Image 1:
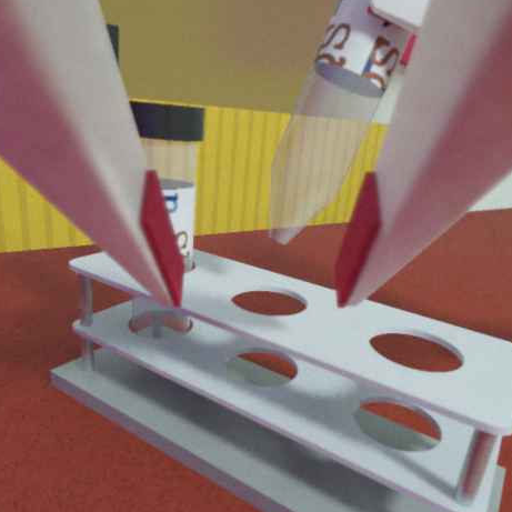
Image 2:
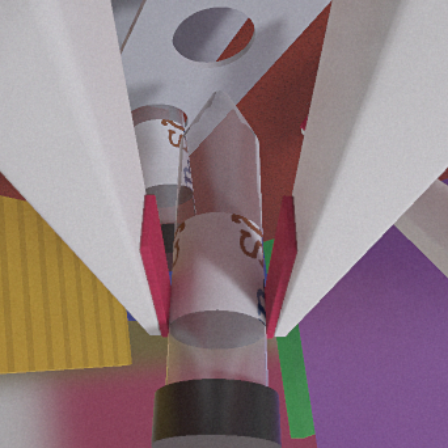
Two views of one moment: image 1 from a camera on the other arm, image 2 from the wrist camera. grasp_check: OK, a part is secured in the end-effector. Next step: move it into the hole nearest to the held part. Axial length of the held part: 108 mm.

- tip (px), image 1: [277, 241]
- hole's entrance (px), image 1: [269, 299]
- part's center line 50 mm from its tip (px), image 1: [342, 92]
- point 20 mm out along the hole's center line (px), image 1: [275, 244]
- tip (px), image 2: [219, 98]
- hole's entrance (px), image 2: [213, 40]
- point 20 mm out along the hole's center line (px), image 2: [221, 96]
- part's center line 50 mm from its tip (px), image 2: [218, 228]
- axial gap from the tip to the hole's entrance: 21 mm
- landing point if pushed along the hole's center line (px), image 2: [211, 39]
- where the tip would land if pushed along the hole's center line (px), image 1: [270, 298]
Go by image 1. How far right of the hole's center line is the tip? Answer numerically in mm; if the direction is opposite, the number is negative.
1
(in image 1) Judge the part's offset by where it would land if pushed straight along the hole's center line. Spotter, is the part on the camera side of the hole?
No
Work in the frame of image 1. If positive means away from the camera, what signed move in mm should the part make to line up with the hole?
-1 mm
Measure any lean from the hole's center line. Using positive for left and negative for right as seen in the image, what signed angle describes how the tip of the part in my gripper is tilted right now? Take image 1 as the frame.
17.2°
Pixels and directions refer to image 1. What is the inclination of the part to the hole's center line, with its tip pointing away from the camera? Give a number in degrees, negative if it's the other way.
-8.1
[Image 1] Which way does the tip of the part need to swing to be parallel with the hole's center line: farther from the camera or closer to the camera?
farther
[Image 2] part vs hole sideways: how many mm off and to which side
1 mm, left
